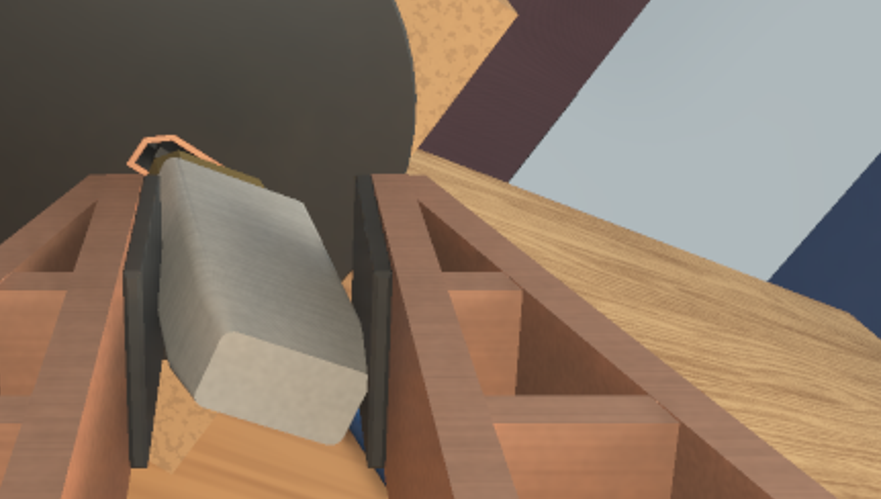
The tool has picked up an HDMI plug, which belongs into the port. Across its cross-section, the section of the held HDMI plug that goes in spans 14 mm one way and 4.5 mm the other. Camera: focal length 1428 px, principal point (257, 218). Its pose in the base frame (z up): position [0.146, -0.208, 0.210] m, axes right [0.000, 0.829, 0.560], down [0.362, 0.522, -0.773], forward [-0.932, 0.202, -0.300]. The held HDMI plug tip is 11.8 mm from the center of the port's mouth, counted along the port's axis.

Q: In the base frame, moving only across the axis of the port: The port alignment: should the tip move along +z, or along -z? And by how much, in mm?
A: -z, 4.4 mm
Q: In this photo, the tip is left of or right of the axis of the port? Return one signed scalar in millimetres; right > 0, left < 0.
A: 1.7
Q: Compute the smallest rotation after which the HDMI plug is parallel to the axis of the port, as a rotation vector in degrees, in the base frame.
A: [0, 3, -9]
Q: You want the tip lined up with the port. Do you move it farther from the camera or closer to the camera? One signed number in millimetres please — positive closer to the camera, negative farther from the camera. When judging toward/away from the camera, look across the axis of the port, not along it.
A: -4.0
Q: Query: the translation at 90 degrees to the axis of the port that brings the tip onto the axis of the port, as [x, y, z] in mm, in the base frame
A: [0.0, 0.3, -4.4]
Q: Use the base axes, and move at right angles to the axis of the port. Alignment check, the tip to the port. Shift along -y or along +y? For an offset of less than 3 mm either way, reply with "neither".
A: neither
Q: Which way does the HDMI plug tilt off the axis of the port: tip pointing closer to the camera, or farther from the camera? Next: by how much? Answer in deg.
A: closer, 1°
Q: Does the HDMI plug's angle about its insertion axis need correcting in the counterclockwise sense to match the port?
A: No.
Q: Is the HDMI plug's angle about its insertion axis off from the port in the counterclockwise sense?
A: Yes.
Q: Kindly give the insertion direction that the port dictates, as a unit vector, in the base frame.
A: [-1.00, 0.00, 0.00]
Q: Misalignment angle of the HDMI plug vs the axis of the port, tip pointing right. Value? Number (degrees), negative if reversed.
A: -9
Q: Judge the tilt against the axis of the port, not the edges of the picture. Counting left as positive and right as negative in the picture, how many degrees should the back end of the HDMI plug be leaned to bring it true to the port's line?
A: 9°
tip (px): (211, 182)
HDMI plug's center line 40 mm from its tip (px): (271, 356)
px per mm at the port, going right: 8.4
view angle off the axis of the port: 20°
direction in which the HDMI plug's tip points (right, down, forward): [-0.16, -0.39, 0.91]
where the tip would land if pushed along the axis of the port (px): (214, 148)
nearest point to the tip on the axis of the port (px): (192, 214)
